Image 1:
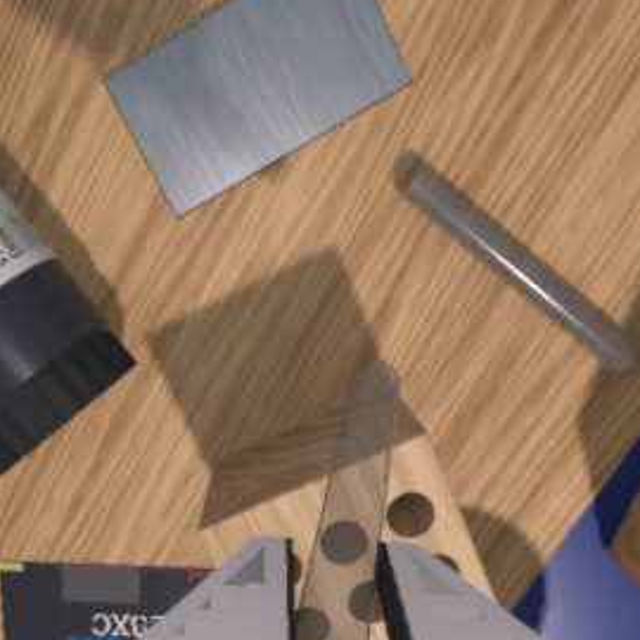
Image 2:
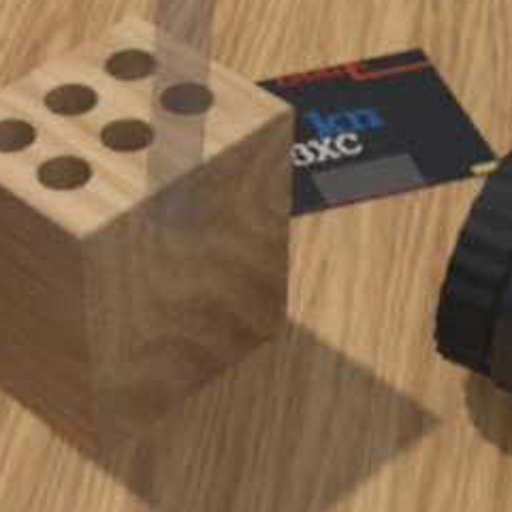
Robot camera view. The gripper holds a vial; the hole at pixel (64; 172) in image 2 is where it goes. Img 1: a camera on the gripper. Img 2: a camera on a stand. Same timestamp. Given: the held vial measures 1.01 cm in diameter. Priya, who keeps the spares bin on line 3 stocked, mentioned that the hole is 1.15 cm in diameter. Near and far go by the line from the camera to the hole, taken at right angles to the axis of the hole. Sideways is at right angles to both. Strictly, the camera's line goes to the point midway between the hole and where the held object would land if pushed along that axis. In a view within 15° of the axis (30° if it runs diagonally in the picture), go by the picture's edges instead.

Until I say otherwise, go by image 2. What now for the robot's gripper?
Swing the vial's tail end 6° to the left and 19° nearer to the camera, pivoting on its leading end. Move the vial 20 mm to the left and 29 mm further from the camera. Then guide it straight in.
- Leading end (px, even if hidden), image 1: (376, 381)
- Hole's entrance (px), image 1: (410, 515)
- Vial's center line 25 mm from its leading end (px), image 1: (366, 439)
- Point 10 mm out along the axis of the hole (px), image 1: (418, 530)
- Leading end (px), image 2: (171, 219)
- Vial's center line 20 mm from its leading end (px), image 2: (177, 115)
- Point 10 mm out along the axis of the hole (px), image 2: (61, 132)
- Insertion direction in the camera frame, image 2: [0.03, 0.69, 0.73]
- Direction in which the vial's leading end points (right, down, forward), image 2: [-0.06, 0.88, 0.47]
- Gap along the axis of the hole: 11 mm
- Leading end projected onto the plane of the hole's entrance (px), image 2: (172, 265)
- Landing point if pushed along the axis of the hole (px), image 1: (370, 372)
